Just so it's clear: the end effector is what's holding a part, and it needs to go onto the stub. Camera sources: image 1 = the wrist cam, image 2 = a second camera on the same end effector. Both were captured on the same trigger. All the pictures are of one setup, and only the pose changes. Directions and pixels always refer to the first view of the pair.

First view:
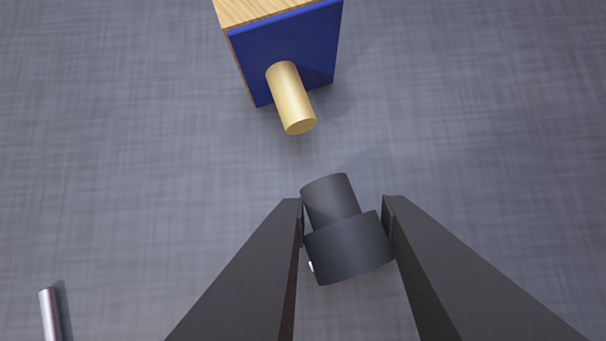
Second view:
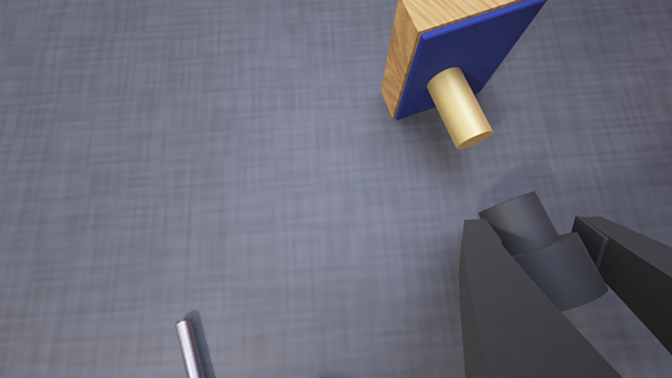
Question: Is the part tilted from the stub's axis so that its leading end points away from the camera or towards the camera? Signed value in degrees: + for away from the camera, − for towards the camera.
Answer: 0
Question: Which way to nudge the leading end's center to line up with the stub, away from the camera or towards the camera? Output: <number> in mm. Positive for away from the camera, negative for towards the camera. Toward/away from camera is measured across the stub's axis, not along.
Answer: 0.0

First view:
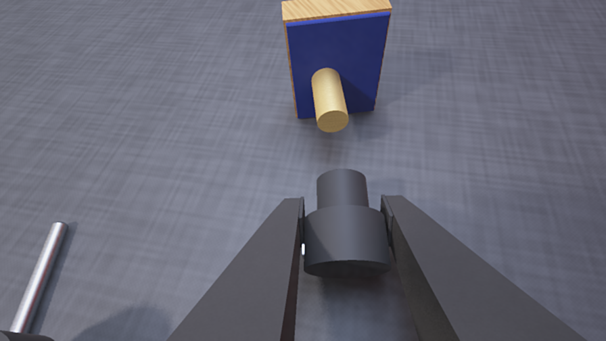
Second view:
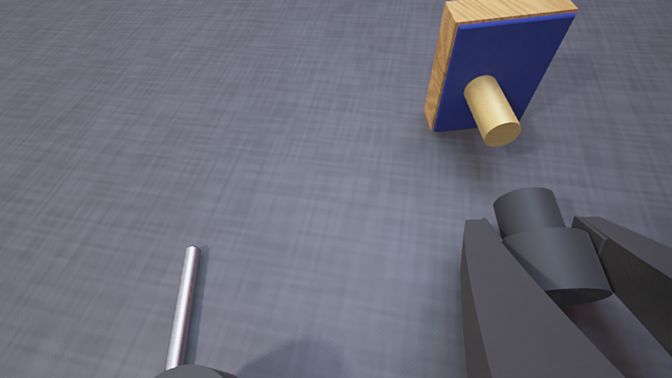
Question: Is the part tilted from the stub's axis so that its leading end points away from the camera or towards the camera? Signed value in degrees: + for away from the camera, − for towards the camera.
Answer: -3
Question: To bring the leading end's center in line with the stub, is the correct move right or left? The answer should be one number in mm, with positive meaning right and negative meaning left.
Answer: 1.0
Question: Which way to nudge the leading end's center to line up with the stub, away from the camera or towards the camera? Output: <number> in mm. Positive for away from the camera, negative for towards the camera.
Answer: -7.3
